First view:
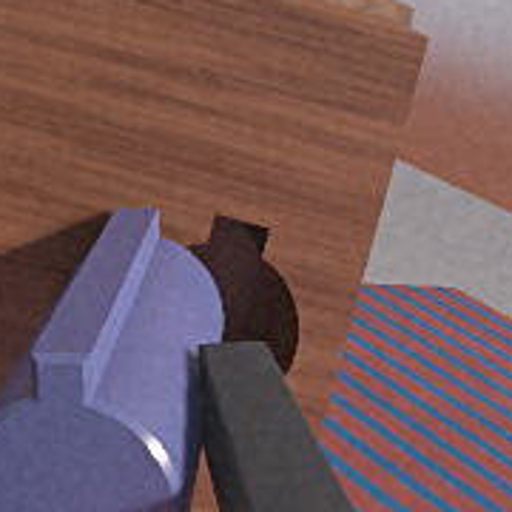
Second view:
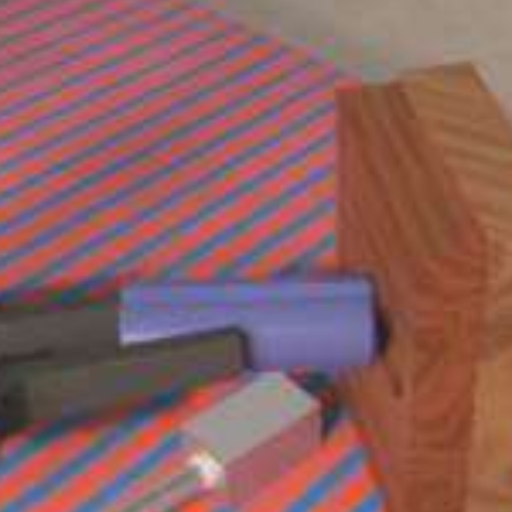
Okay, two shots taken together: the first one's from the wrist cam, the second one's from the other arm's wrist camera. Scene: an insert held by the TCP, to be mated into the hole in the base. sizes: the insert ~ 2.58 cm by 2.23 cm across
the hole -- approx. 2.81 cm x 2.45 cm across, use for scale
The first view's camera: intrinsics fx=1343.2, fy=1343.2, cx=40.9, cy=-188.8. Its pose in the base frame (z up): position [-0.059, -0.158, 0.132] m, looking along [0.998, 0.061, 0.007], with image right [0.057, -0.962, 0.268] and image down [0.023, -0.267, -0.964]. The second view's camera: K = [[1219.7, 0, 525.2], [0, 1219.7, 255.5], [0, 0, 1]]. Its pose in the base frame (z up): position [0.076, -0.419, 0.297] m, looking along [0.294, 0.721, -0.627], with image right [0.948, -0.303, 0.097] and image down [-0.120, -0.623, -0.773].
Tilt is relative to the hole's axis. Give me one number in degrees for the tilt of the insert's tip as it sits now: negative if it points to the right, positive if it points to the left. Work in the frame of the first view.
-9.5°
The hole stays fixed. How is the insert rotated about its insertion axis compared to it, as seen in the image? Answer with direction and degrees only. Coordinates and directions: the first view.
counterclockwise 18.2 degrees
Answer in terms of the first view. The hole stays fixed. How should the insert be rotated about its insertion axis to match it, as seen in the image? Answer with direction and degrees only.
clockwise 18.2 degrees
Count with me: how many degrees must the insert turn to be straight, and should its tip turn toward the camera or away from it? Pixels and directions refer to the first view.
6.5 degrees, toward the camera.
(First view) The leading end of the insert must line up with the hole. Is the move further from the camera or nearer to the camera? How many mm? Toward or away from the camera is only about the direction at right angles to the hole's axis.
further, 5.6 mm
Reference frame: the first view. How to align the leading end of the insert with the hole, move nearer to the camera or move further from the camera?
further
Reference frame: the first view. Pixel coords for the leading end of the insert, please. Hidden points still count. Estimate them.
(143, 313)
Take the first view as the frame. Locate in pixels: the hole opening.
(212, 329)
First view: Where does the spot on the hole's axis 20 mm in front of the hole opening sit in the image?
(233, 388)
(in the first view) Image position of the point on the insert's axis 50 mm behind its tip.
(89, 457)
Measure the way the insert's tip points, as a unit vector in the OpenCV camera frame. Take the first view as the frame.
[0.19, 0.07, 0.98]
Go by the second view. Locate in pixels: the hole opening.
(390, 352)
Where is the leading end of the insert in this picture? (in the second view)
(371, 327)
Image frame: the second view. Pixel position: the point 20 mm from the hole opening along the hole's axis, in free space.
(316, 366)
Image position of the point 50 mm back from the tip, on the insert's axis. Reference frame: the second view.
(180, 334)
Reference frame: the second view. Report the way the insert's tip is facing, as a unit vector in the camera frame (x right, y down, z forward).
[0.98, -0.03, 0.20]
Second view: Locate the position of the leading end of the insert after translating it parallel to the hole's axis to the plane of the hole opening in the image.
(379, 326)
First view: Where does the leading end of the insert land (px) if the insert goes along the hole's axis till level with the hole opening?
(142, 307)
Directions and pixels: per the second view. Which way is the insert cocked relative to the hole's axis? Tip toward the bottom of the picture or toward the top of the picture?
down
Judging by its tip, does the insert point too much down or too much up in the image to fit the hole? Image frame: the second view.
down
